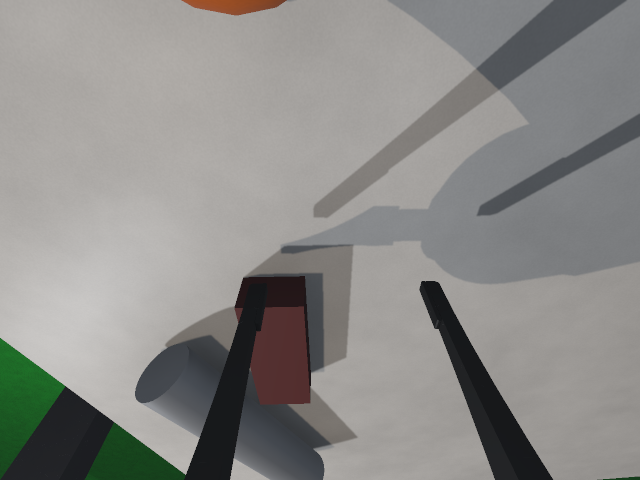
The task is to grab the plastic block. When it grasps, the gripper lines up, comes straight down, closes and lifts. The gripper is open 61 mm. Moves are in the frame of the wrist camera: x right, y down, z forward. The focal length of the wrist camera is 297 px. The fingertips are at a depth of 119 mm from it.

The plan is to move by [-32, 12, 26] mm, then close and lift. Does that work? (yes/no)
yes

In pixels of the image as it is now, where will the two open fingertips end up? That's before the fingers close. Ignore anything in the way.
[210, 303] and [335, 302]

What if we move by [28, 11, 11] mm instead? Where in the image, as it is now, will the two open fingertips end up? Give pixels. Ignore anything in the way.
[334, 308] and [474, 306]

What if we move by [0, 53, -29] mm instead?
[249, 478] and [453, 475]

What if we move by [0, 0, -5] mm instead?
[265, 288] and [424, 287]

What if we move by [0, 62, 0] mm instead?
[267, 441] and [419, 439]
